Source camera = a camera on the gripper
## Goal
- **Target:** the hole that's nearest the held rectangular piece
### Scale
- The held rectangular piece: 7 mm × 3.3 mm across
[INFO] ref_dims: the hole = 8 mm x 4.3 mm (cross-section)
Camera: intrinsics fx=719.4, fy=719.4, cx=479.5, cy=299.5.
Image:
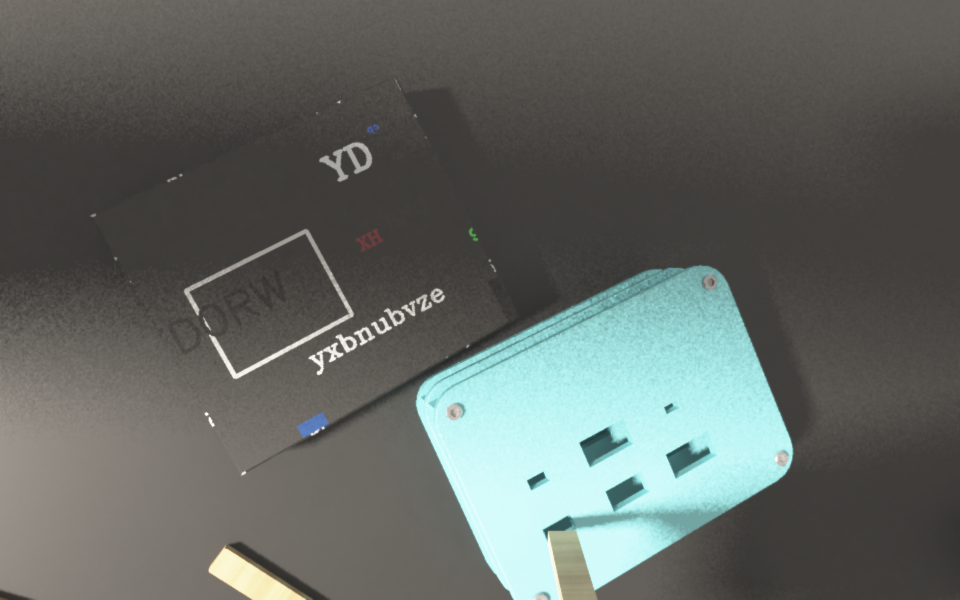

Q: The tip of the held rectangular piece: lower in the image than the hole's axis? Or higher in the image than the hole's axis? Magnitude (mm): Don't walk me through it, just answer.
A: Higher, 0.3 mm

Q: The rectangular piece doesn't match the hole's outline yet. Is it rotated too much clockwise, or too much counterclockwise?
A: It's rotated too much clockwise.

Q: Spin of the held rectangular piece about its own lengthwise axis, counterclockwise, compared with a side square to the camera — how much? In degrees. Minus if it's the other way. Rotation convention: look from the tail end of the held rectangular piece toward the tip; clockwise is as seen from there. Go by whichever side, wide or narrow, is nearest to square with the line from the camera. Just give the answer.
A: -13

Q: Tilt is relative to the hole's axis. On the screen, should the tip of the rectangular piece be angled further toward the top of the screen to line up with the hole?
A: No

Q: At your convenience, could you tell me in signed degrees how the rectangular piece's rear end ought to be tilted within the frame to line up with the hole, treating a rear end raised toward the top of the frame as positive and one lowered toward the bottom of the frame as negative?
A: +8°

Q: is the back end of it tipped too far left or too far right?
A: left

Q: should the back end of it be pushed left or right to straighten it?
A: right

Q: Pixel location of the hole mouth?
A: (560, 529)

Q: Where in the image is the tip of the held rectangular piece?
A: (562, 536)

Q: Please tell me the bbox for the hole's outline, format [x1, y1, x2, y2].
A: [543, 514, 577, 544]

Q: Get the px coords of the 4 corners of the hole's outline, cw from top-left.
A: (543, 530), (570, 514), (577, 529), (550, 544)

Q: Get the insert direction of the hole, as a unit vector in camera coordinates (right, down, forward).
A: [-0.25, 0.00, 0.97]

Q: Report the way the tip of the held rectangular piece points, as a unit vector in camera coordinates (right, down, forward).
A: [-0.01, -0.14, 0.99]

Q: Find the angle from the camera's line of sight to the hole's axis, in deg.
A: 27°

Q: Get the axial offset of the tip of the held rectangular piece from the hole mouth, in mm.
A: 6.0 mm

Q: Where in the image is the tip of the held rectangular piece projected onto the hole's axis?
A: (569, 537)

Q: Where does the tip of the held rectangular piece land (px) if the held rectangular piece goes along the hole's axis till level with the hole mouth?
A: (553, 529)

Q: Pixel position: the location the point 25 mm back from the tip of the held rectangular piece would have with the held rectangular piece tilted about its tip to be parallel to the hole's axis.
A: (604, 574)
